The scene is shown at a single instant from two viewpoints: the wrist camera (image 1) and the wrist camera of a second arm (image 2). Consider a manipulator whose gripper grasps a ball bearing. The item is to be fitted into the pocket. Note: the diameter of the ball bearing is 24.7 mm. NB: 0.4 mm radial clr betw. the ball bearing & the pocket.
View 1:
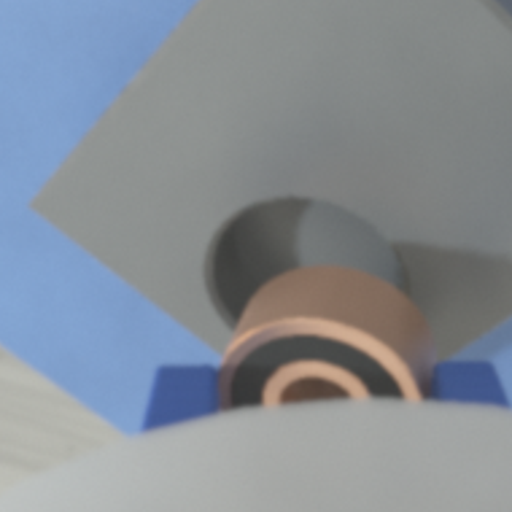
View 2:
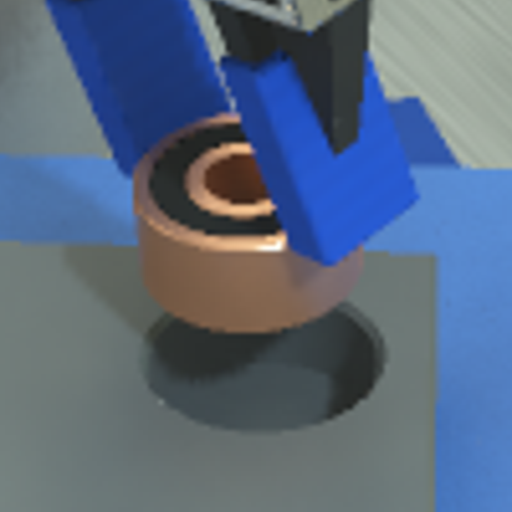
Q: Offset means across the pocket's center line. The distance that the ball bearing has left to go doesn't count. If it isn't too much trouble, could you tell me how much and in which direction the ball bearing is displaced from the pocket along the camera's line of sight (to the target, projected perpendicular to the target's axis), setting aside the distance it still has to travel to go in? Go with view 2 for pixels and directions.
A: 6.2 mm away from the camera
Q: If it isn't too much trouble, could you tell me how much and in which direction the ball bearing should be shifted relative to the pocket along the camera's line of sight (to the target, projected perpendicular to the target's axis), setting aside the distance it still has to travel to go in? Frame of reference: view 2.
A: 6.2 mm toward the camera
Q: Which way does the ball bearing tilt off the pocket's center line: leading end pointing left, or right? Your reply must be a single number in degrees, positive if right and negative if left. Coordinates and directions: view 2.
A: +2
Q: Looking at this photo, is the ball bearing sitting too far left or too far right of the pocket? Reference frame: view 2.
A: It's sitting too far left.
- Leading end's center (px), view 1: x=336, y=350
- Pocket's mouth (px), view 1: x=305, y=286
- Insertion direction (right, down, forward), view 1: [0.20, -0.60, 0.78]
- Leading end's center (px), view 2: x=251, y=260
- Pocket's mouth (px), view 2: x=263, y=354
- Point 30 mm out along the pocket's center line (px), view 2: x=257, y=121
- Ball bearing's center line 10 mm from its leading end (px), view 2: x=247, y=187
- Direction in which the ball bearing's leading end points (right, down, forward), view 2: [0.00, 0.71, 0.70]
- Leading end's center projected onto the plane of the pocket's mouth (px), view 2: x=253, y=321
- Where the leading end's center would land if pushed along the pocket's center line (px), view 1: x=347, y=309
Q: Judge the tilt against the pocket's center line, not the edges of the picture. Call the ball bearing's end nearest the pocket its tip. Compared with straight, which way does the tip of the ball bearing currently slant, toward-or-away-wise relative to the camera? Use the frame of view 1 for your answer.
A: Away from the camera
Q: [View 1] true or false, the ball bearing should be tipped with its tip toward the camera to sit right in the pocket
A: true
